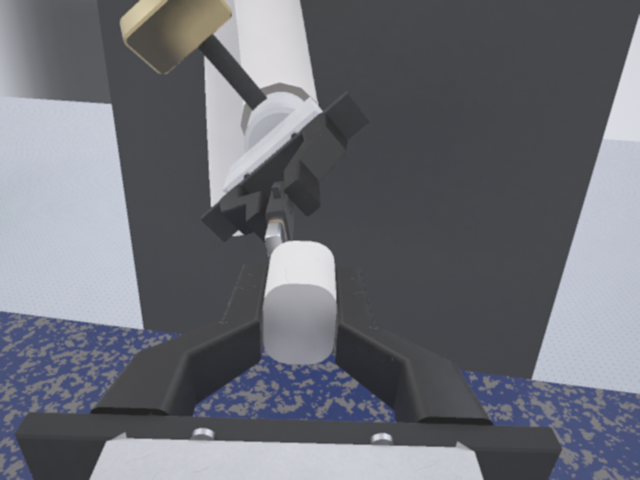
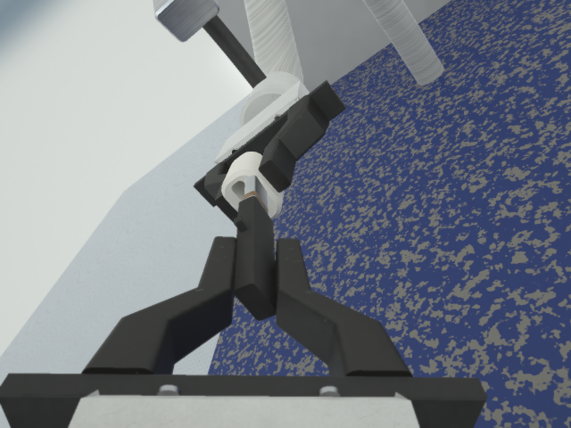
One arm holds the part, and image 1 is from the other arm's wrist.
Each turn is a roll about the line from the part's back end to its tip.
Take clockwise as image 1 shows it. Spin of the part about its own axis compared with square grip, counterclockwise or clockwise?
Clockwise

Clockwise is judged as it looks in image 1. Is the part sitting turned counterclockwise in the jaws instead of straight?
No

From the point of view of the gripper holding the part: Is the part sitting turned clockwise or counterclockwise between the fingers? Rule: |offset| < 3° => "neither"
Counterclockwise

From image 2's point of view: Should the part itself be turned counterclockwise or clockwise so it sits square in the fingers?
Clockwise
